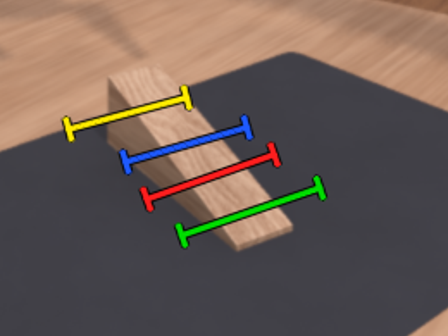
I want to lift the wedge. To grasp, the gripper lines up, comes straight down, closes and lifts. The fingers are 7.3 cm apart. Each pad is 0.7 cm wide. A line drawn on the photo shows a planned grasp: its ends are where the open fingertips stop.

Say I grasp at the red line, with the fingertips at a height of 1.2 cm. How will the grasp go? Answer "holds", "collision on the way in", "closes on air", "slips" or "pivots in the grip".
holds
